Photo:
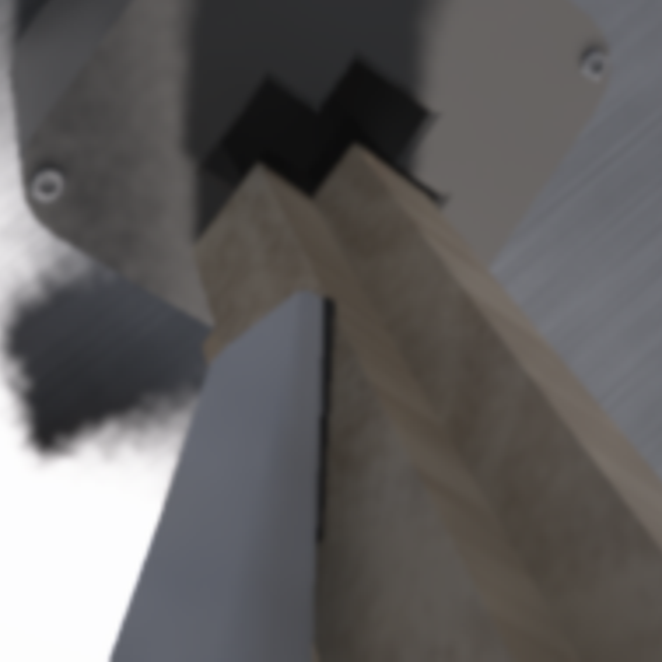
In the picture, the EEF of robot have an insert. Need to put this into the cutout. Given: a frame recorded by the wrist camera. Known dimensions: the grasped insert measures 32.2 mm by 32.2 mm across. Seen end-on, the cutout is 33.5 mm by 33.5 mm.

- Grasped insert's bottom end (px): (318, 269)
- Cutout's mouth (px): (327, 184)
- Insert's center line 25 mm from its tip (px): (373, 375)
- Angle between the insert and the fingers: 27°
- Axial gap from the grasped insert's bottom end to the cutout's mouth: 10.7 mm
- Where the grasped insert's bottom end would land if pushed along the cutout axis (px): (296, 234)
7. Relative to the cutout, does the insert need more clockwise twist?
No.
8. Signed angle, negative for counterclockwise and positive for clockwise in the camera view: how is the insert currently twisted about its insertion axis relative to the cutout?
2°
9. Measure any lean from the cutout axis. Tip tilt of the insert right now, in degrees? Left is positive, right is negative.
-2°
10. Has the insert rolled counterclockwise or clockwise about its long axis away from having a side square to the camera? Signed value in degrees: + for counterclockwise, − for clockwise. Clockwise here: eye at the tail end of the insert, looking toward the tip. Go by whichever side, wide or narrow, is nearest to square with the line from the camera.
+25
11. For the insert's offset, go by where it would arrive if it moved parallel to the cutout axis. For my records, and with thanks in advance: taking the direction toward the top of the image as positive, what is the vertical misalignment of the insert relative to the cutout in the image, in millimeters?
-6.6 mm
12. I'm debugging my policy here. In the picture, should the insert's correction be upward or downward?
Upward
